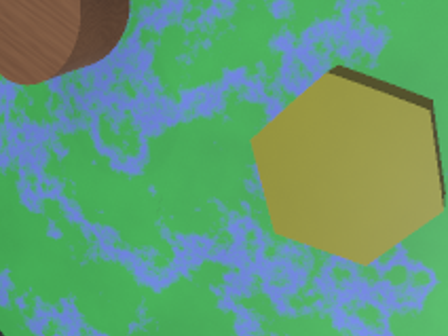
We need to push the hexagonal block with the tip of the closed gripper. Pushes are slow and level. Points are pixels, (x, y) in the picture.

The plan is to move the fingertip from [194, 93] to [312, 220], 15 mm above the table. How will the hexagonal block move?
It slides, and turns counterclockwise by about 35° (seen from above).
